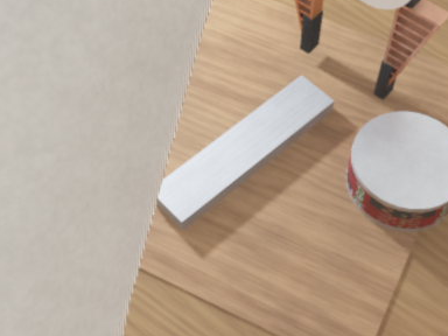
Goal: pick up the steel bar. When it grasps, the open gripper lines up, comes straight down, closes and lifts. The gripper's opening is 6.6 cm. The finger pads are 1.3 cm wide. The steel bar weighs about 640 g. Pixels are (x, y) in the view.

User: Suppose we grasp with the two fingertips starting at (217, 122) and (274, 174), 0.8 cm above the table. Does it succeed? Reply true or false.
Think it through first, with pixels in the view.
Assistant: Way in: clear.
The fingers overlap it by 0.6 cm from their tips.
Width at the pads: 3.6 cm
Once gripped, the pads press on it head-on.
Weight: about 640 g
Center of mass: (245, 148), 0.1 cm horizontally from the middle of where it's gripped
The pads can hold that.
Answer: true
